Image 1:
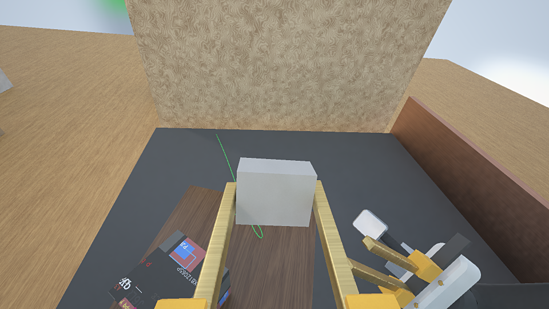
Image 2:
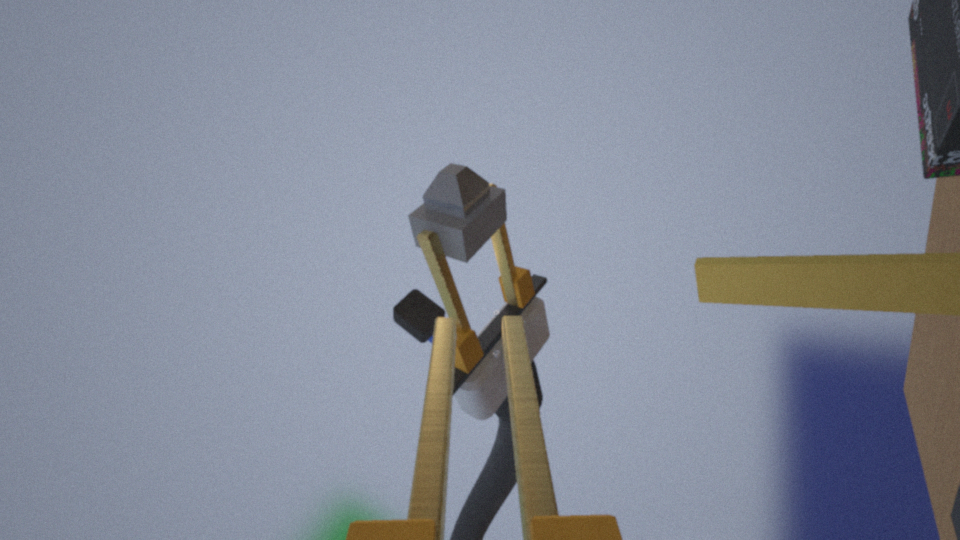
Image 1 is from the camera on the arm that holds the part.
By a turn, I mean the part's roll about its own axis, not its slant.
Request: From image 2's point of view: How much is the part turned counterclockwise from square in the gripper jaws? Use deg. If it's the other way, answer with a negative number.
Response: 6
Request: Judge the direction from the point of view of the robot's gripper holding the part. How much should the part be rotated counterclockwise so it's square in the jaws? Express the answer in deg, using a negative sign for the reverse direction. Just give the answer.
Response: 6
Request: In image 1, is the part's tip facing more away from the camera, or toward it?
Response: away
